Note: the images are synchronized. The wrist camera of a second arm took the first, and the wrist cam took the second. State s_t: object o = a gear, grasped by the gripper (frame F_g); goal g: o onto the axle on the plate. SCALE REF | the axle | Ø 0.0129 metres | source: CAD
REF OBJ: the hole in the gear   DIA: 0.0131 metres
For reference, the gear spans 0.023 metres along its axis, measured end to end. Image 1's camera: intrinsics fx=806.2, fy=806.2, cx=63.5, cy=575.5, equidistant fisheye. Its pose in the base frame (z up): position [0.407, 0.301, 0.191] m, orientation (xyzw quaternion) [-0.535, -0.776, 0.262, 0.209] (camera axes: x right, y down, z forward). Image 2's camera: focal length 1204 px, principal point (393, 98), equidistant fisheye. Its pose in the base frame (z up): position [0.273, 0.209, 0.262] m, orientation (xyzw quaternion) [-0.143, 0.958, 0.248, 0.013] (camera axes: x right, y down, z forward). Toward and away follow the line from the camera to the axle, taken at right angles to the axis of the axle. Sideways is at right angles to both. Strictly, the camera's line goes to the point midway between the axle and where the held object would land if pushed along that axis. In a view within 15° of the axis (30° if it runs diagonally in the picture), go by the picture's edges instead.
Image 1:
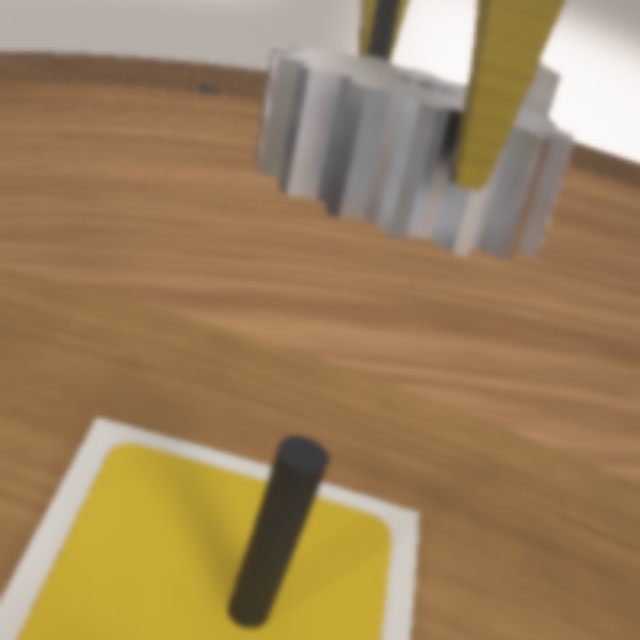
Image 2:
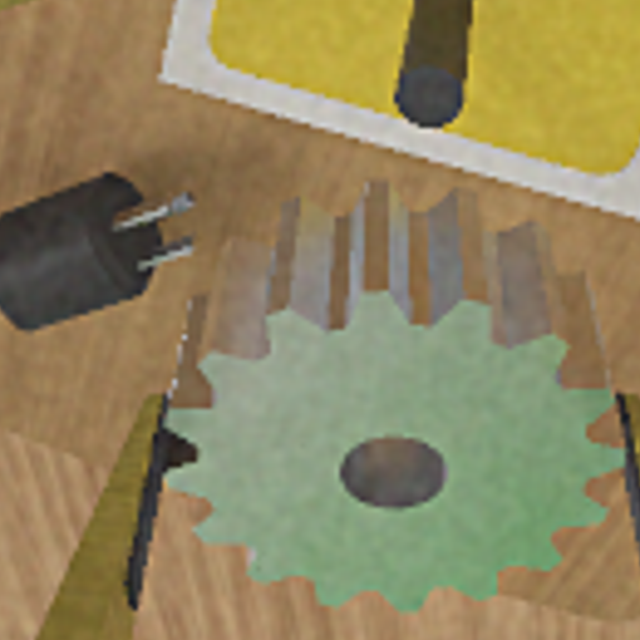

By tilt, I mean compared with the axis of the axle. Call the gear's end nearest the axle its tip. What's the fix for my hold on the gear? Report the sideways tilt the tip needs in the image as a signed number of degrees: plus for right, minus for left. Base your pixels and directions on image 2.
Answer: 5.5°
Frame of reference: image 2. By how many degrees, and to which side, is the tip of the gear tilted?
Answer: 5.5° to the left
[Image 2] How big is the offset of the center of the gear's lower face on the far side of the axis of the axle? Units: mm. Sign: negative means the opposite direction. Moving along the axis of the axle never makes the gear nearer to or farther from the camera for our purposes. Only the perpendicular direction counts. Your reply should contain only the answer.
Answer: +3.4
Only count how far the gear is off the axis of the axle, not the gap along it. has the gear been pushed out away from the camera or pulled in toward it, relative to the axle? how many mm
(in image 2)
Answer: pushed out away from the camera, 3.4 mm
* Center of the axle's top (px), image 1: (303, 453)
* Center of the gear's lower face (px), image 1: (399, 195)
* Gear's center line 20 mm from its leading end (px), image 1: (423, 97)
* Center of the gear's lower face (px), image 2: (393, 354)
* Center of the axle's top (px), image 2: (429, 98)
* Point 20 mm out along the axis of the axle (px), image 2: (420, 154)
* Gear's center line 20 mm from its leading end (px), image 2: (393, 459)
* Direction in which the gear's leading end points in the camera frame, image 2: [0.00, -0.48, 0.88]
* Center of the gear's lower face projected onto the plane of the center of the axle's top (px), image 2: (429, 114)
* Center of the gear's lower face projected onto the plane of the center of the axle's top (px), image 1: (317, 454)
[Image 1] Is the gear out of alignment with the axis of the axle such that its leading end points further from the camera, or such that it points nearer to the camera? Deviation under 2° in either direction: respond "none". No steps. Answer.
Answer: Nearer
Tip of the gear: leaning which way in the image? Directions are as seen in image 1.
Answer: Right
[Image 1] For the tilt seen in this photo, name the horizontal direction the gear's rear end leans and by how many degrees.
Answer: Left, 1.6°
